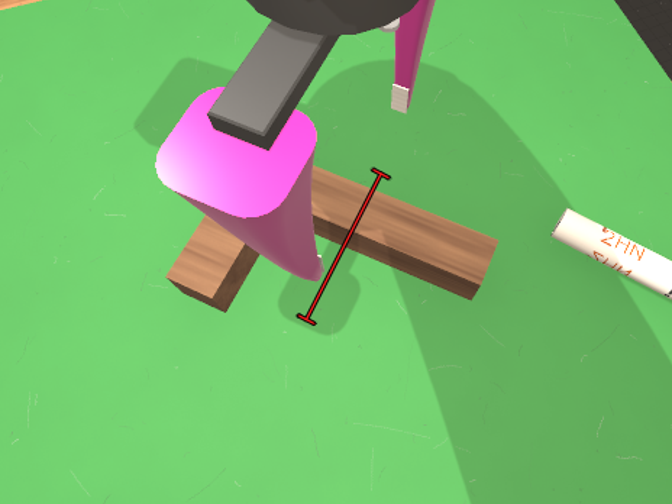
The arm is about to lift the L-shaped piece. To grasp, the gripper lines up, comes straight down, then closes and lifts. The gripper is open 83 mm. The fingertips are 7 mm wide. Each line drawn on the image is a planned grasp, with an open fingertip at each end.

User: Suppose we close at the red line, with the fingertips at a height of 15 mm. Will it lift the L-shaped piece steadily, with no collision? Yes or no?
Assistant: Yes
